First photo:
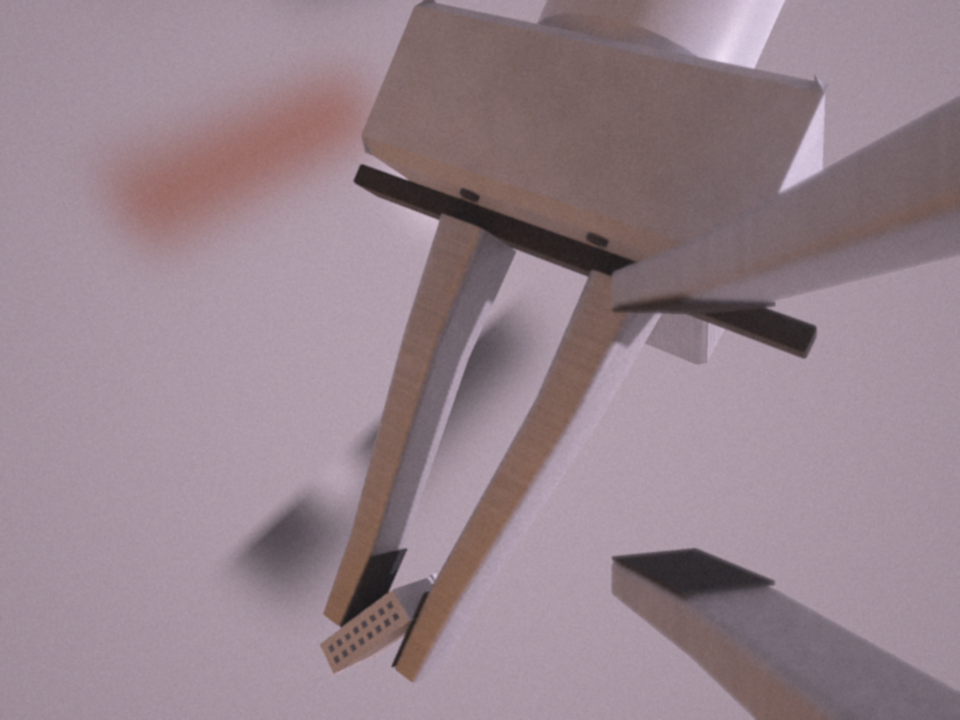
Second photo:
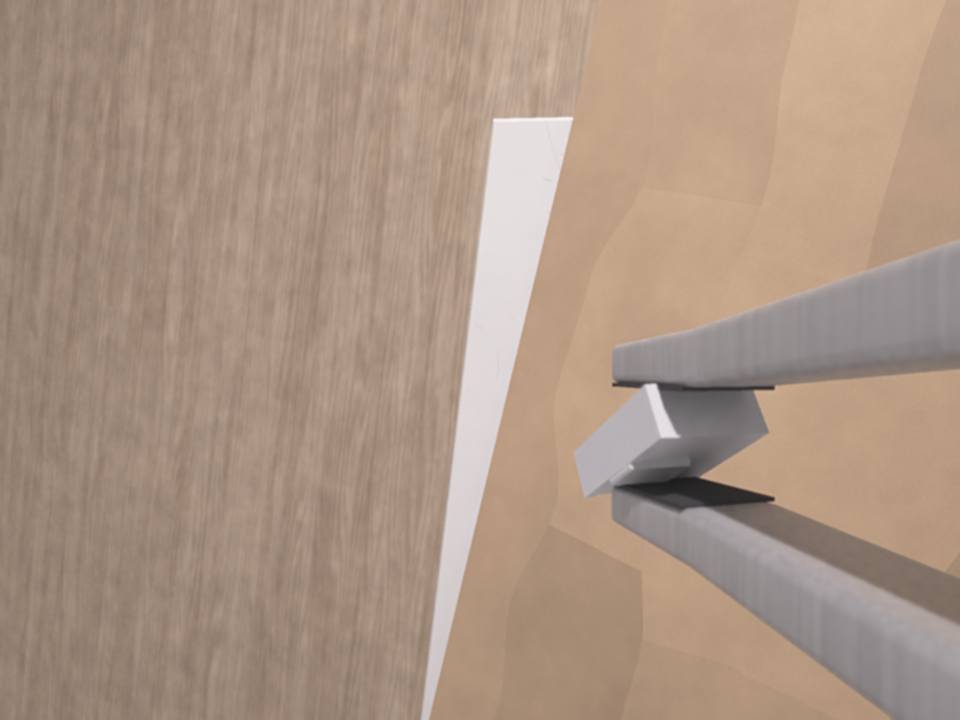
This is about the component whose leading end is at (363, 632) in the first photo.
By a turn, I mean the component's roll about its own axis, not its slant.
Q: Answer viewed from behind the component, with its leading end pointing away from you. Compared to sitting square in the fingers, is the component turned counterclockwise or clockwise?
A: counterclockwise

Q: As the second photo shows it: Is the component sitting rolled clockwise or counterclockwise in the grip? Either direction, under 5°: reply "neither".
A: counterclockwise

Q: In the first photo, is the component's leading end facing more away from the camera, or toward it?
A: toward

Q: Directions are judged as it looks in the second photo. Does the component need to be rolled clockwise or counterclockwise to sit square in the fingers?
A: clockwise
